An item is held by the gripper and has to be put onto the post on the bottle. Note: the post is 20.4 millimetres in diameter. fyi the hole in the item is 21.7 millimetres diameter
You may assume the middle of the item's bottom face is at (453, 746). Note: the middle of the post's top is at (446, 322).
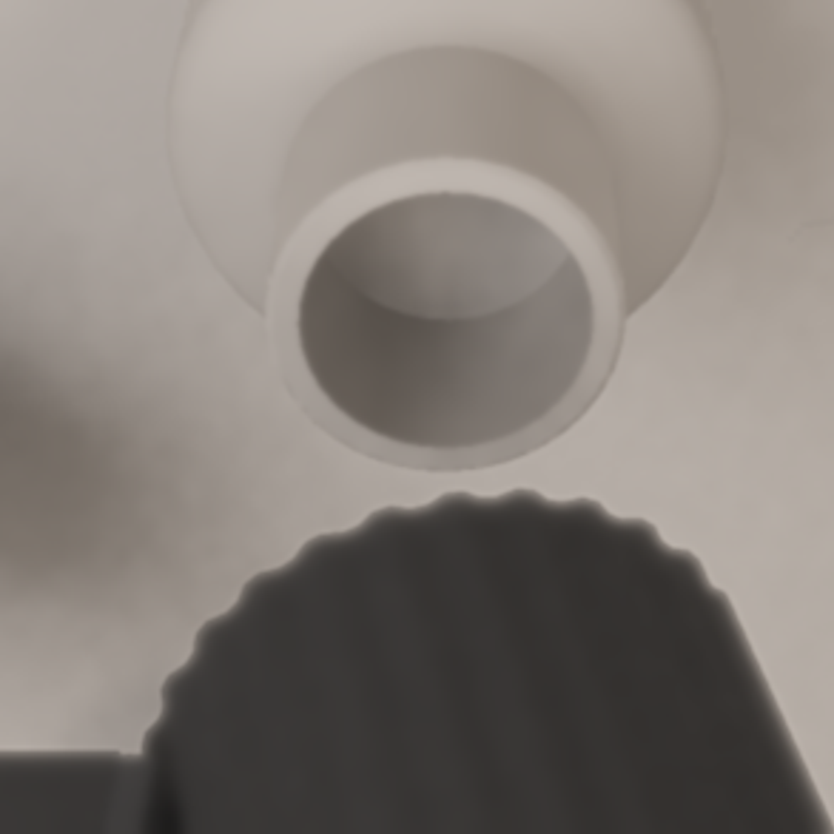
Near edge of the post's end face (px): (447, 168)
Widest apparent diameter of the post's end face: 345 px
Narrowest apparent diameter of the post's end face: 298 px
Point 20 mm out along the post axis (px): (444, 524)
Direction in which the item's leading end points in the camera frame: [-0.27, -0.44, 0.86]
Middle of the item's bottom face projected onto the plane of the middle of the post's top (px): (455, 275)
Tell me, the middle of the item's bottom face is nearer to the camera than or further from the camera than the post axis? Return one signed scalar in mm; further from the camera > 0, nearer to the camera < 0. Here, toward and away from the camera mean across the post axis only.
-3
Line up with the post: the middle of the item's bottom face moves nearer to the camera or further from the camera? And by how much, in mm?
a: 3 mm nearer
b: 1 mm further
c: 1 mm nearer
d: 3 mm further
d
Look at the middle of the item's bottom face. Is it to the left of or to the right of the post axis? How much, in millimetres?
0 mm
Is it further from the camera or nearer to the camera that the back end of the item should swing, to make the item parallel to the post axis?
Nearer
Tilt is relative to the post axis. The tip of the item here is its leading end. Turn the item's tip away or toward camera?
away
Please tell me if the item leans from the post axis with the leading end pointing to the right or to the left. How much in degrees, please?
Left, 12°
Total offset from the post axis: 3 mm
